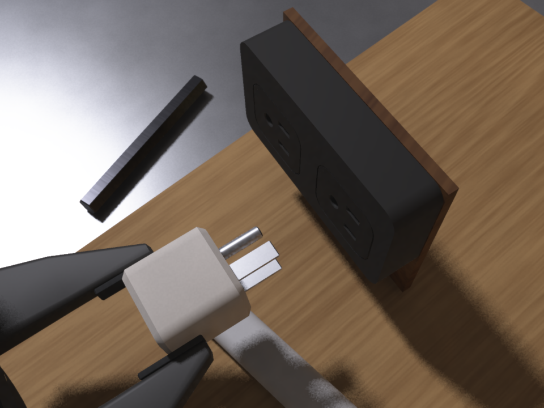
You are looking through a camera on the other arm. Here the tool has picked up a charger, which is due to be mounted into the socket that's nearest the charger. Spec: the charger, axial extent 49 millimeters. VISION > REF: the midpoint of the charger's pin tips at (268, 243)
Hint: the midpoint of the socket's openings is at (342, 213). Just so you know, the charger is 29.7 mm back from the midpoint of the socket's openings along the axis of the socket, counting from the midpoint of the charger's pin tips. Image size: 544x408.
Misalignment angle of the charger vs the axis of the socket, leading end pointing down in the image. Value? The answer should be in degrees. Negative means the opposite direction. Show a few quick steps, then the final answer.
Leading end at (268, 243)
30 mm back along its center line: (195, 288)
If it were straight, that would be at (194, 287)
The difference has a component of 1.3 px down in the image
At about 2.91 px/mm, that's 1.3 / 2.91 = 0.4 mm
Its back end leans asin(0.4 / 30) = 1° that way, so its leading end points up in the image
Answer: -1
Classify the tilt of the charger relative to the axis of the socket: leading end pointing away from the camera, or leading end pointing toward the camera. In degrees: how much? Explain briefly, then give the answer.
If it were straight, the charger would be seen about 78° from end-on
It's seen about 82° from end-on
Its back end leans 82 - 78 = 4° away from the camera, so its leading end points toward the camera
Answer: 4 degrees toward
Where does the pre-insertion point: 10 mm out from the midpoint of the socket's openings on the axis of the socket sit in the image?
(320, 226)
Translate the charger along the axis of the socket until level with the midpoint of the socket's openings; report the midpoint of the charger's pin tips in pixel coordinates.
(337, 203)
